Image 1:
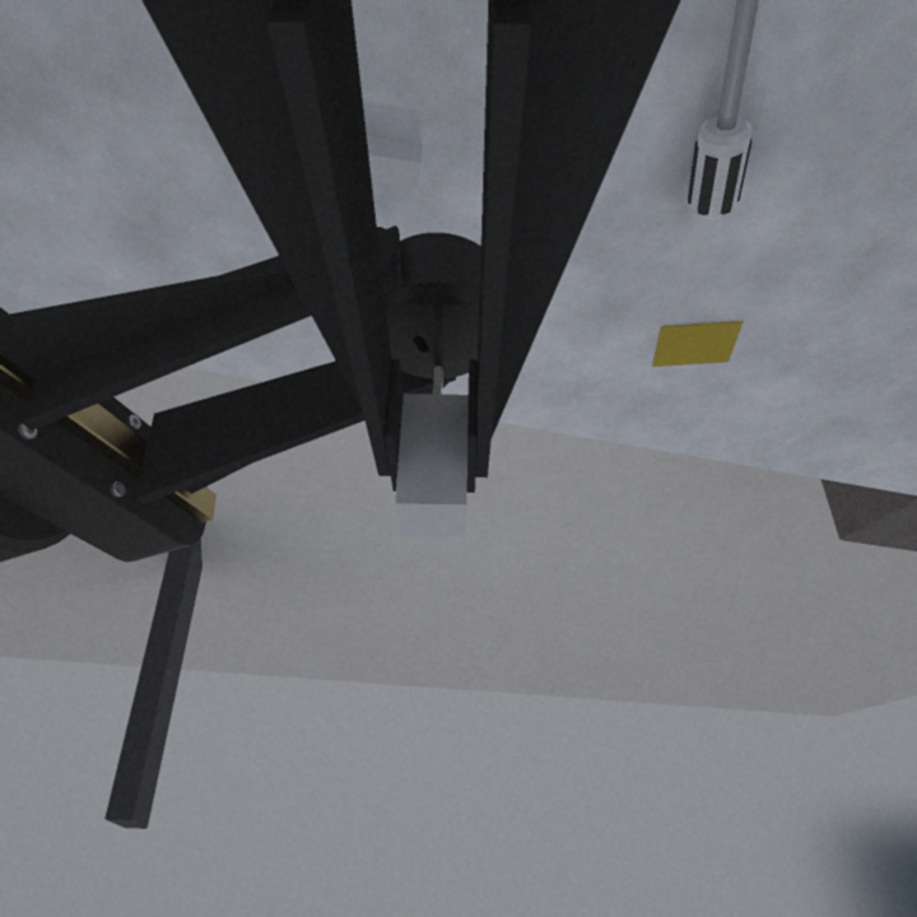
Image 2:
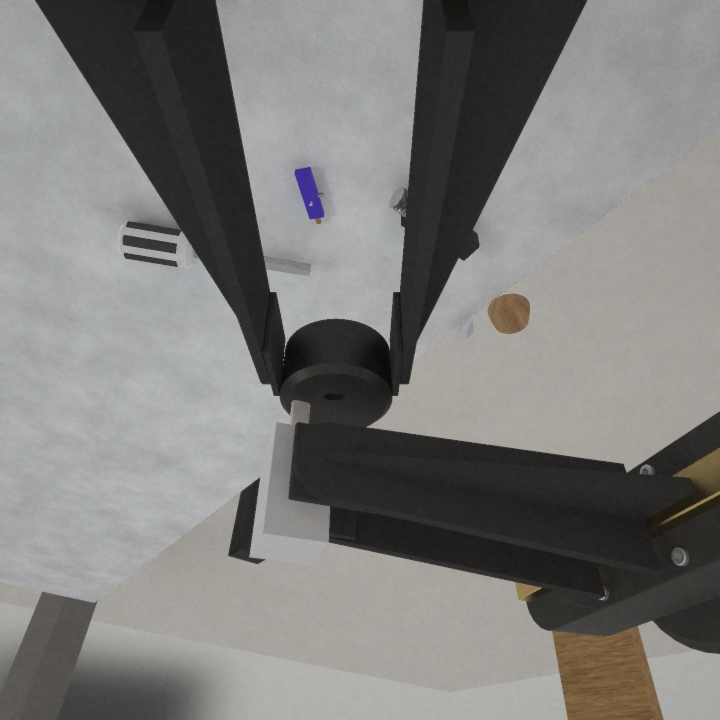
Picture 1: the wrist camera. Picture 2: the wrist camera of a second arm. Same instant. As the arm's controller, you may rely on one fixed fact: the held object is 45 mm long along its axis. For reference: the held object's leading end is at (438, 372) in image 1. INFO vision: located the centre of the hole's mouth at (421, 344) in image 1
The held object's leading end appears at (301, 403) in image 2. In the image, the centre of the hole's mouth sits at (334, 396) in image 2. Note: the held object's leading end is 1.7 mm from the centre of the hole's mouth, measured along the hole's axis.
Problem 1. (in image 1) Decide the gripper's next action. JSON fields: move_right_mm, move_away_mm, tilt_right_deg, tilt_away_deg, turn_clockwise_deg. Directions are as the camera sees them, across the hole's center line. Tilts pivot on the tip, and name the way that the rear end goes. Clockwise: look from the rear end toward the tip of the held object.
{"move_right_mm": -5.0, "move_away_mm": -9.0, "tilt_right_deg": 0, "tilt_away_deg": 0, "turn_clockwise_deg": -20}
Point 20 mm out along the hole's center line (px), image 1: (417, 405)
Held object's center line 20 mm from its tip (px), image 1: (435, 433)
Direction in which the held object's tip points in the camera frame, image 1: [0.02, -0.84, 0.55]
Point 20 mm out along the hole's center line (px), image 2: (332, 453)
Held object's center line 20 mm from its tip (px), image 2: (295, 460)
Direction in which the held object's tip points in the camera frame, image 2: [0.00, -0.76, 0.65]
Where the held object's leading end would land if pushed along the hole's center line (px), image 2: (301, 398)
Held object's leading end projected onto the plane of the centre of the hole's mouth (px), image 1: (438, 367)
